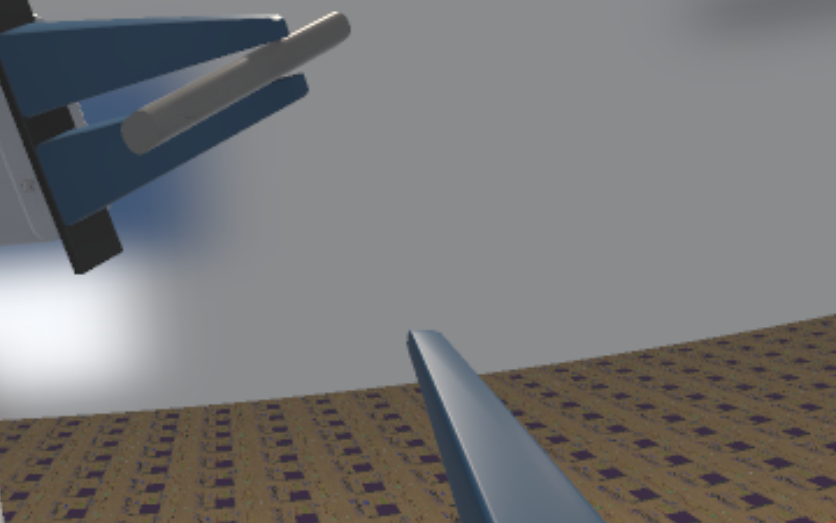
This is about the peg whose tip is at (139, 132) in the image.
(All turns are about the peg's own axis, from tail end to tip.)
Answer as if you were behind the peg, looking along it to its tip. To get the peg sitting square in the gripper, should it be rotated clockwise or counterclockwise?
Counterclockwise
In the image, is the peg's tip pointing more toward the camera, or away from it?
Toward
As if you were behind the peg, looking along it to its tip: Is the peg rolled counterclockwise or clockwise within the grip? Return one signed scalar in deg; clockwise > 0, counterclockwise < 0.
16
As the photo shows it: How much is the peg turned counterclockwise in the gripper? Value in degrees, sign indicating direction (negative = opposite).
16
